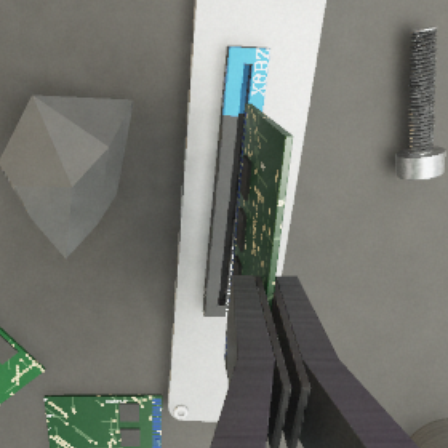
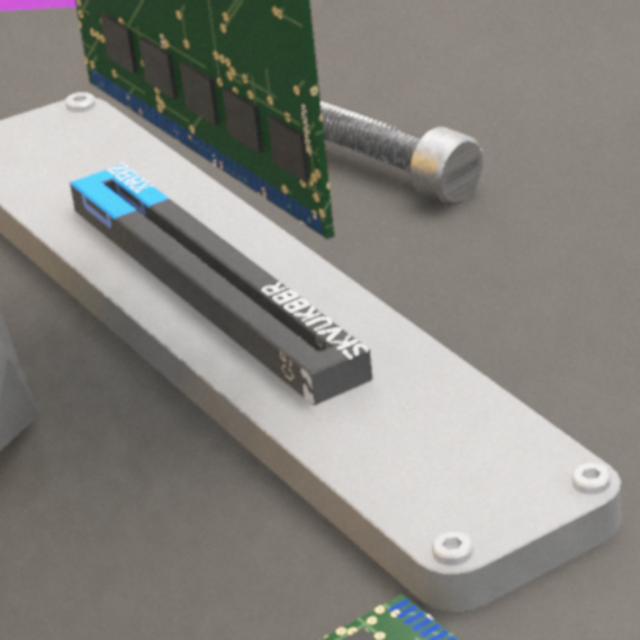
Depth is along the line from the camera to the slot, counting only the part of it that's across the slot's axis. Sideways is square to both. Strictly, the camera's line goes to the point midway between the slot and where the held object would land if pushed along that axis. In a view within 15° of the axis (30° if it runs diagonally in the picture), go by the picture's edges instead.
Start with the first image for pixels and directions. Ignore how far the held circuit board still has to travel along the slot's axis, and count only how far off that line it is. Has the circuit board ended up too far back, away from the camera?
Yes
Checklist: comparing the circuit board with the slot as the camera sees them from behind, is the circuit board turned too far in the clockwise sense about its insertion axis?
No
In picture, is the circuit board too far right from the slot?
No
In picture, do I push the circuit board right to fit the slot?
Yes
